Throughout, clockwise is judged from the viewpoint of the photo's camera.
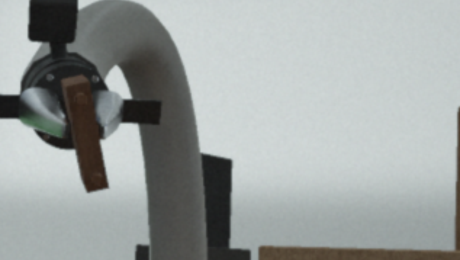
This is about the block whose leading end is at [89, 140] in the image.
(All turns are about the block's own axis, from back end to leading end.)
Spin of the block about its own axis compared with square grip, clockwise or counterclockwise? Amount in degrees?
15 degrees counterclockwise
